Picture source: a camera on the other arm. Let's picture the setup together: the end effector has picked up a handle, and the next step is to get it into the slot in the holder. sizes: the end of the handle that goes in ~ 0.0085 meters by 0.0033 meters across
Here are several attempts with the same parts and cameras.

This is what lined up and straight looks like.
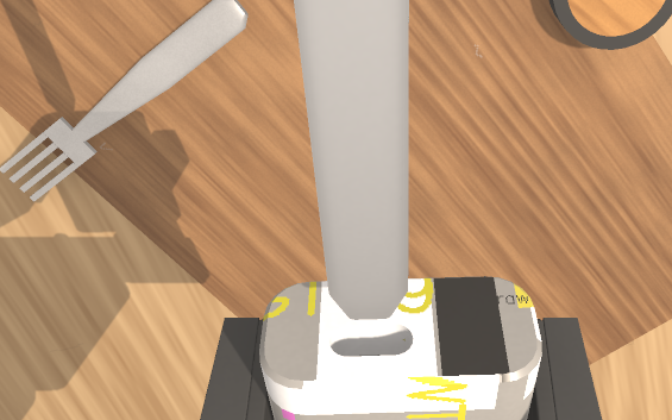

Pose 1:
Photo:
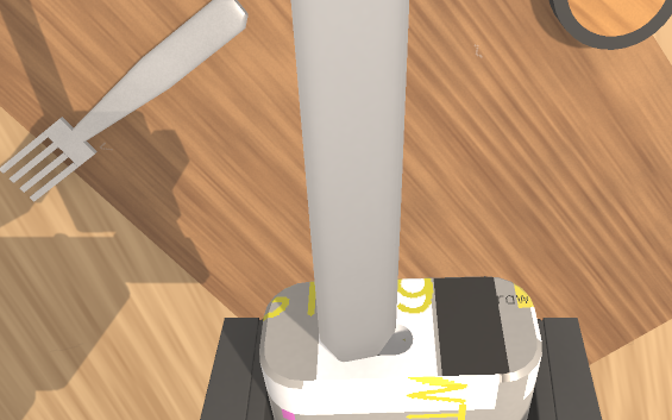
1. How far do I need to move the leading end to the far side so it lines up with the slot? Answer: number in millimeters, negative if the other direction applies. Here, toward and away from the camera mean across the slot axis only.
1.8
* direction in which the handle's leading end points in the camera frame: [-0.03, 0.70, 0.71]
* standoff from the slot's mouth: 0.2 mm

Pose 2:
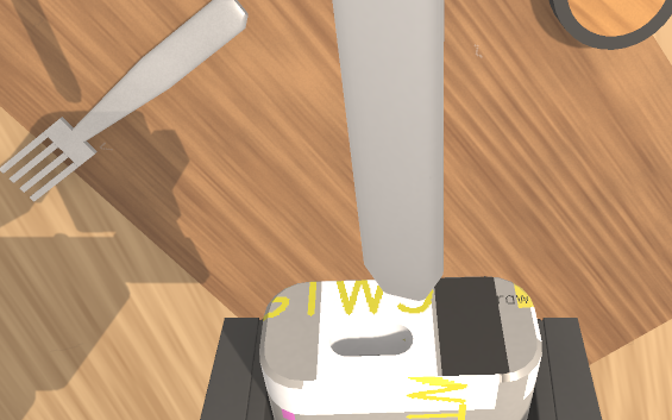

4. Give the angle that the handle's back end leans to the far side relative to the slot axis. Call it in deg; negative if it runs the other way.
-1
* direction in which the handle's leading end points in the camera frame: [0.04, 0.69, 0.72]
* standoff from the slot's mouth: 8.6 mm

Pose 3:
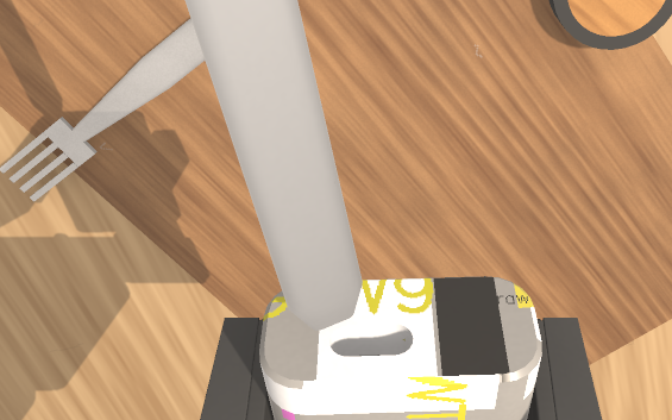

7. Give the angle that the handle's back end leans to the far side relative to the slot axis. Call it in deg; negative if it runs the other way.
6
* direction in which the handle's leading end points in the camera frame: [0.13, 0.76, 0.64]
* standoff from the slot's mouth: 4.2 mm

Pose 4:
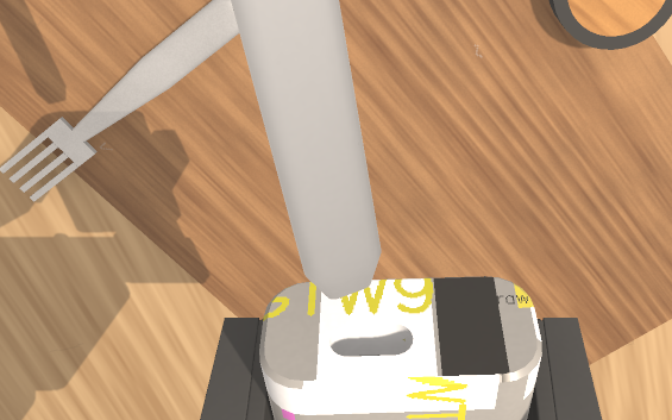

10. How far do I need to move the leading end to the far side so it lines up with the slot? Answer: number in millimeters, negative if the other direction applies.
-1.3

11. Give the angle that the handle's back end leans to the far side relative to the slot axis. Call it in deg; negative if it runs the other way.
6
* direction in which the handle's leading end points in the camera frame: [0.11, 0.76, 0.64]
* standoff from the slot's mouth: 7.9 mm

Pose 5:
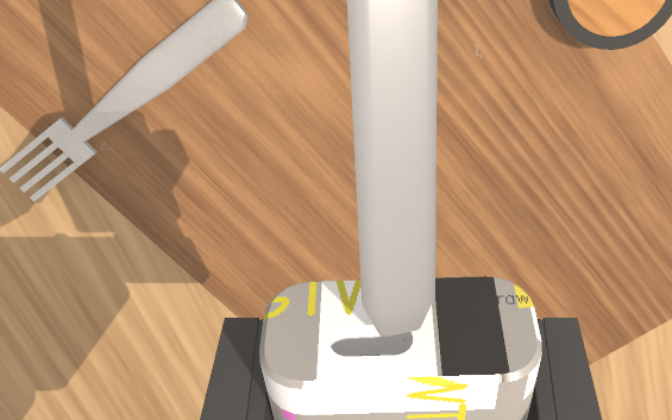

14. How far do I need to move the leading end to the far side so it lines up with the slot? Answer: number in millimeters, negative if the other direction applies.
-0.5

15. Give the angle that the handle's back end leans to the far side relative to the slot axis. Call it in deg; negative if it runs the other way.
17
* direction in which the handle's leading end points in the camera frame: [0.02, 0.88, 0.47]
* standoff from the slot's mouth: 1.2 mm

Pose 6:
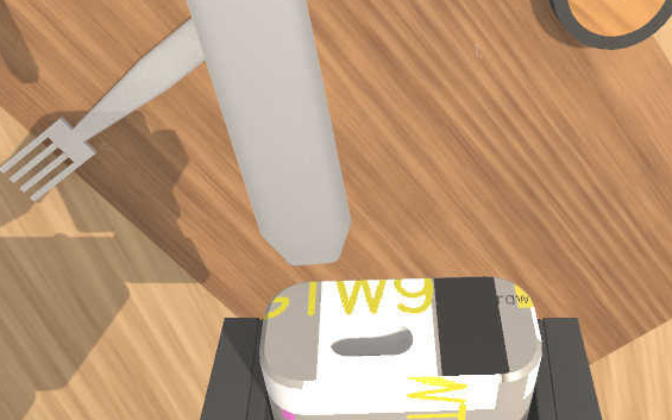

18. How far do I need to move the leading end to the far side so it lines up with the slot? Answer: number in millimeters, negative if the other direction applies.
2.3

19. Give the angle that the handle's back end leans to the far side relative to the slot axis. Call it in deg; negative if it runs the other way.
5
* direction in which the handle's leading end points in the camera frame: [0.11, 0.75, 0.66]
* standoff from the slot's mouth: 17.2 mm

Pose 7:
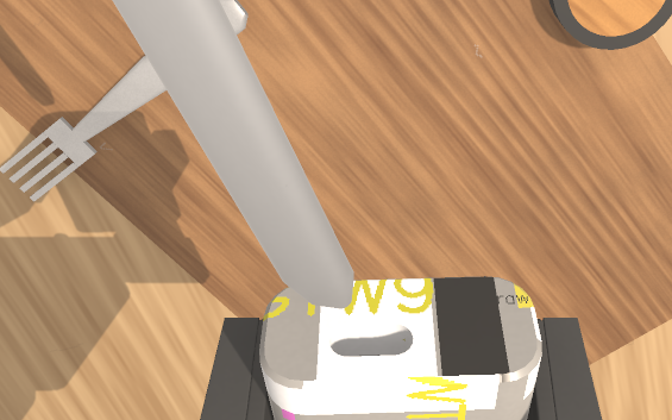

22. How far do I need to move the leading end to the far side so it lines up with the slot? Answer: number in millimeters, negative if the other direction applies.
0.0

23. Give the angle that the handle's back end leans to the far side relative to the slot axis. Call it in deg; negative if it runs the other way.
3
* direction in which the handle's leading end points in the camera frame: [0.28, 0.69, 0.67]
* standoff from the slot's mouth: 7.9 mm
